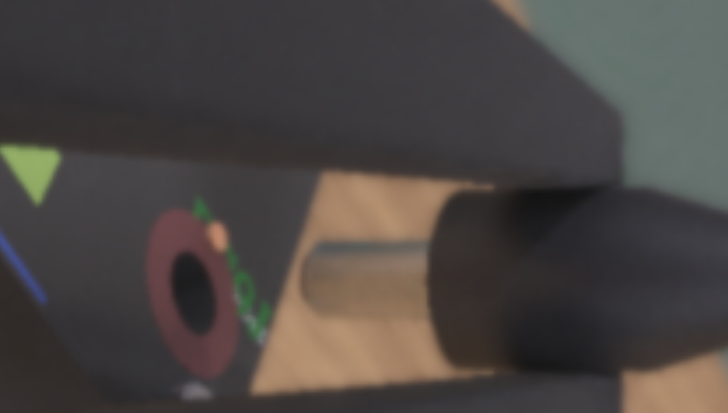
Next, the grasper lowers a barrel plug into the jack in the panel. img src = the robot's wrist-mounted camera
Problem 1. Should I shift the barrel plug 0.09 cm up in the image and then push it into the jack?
No. Tilt the barrel plug's rear end 12 deg up in the image, pivoting on its tip. Then make that move, and slide it straight in.

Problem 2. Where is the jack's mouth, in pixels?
[193, 293]

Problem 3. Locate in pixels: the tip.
[311, 279]

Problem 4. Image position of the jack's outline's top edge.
[183, 250]

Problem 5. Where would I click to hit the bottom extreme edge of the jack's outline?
[203, 336]

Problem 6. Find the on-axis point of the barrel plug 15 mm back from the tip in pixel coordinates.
[519, 279]

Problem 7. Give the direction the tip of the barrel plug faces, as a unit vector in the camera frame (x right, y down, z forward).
[-0.96, 0.00, 0.27]

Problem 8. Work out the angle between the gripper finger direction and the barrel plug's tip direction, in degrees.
90 deg

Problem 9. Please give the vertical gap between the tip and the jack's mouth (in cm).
0.86 cm

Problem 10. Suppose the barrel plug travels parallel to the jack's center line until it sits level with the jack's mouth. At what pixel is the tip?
[199, 305]

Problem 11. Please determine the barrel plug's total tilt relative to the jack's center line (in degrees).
12 deg
